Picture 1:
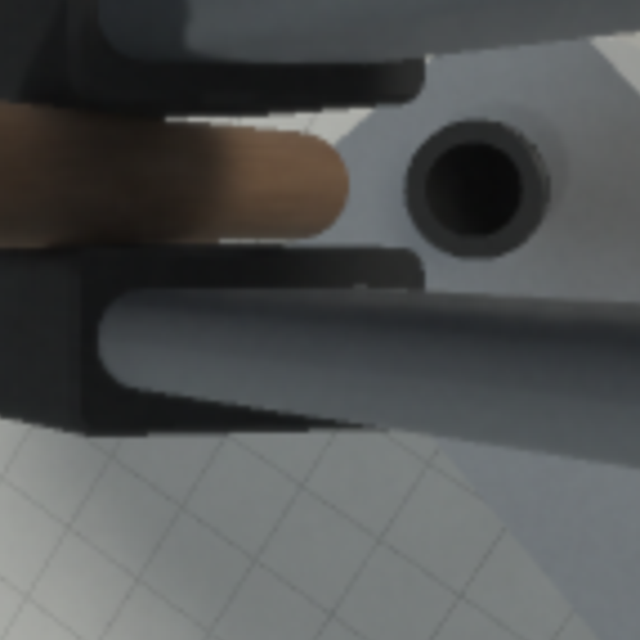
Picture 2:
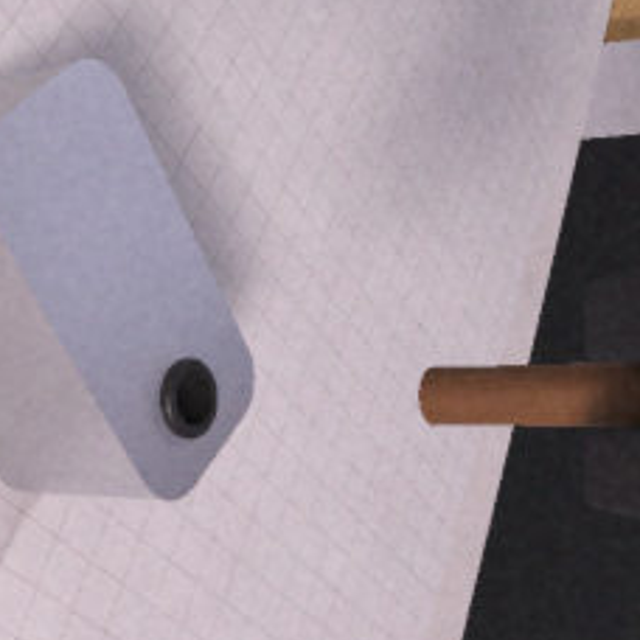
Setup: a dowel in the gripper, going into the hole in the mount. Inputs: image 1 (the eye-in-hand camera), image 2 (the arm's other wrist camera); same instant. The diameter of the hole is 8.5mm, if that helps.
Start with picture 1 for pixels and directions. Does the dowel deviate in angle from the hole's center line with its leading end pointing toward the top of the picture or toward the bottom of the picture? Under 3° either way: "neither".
neither
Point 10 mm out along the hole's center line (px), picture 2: (245, 398)
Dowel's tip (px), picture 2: (432, 396)
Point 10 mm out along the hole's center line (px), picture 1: (444, 188)
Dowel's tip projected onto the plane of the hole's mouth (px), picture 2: (208, 398)
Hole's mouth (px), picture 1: (473, 189)
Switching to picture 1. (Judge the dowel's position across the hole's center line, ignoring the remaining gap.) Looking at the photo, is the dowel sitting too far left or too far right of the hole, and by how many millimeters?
Too far left, 3 mm
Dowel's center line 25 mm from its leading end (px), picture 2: (604, 395)
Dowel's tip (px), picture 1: (295, 185)
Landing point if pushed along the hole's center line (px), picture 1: (434, 190)
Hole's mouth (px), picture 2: (194, 398)
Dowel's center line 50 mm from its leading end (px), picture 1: (17, 175)
